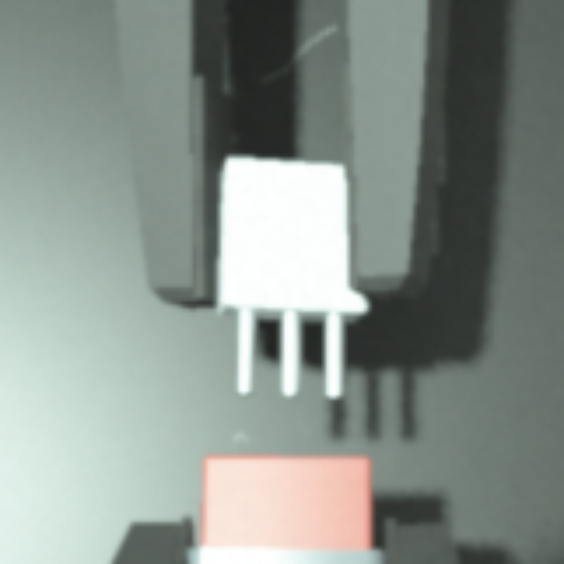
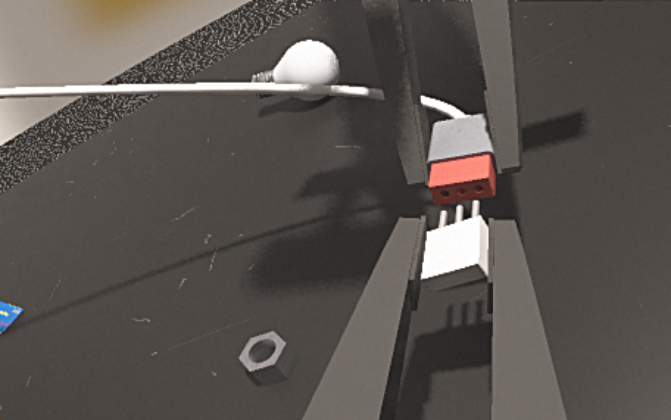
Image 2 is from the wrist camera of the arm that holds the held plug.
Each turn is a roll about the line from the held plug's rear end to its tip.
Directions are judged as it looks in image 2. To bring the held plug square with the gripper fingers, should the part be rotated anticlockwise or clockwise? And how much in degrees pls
26 degrees clockwise
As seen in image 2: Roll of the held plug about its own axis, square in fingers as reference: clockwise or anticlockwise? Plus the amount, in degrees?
26 degrees anticlockwise
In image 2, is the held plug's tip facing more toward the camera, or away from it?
away
